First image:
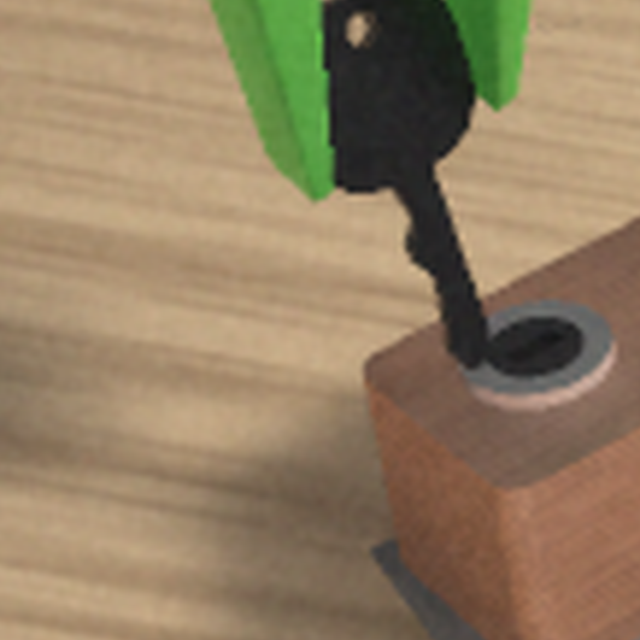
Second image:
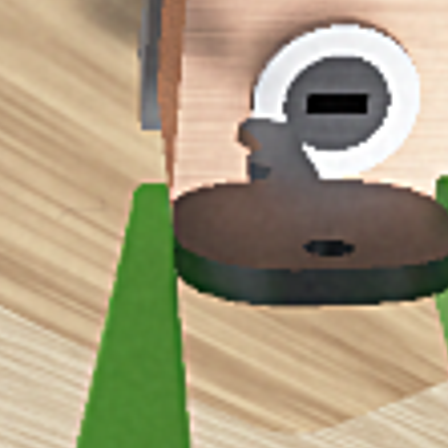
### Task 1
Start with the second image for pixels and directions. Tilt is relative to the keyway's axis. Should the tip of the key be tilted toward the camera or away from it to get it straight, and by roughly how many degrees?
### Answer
Toward the camera, 15°
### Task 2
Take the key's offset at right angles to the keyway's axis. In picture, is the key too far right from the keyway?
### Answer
No
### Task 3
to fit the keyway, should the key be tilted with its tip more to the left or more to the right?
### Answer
right
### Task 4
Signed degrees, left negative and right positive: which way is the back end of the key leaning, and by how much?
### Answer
+5°
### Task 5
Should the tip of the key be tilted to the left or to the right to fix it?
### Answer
The tip should be tilted to the right.
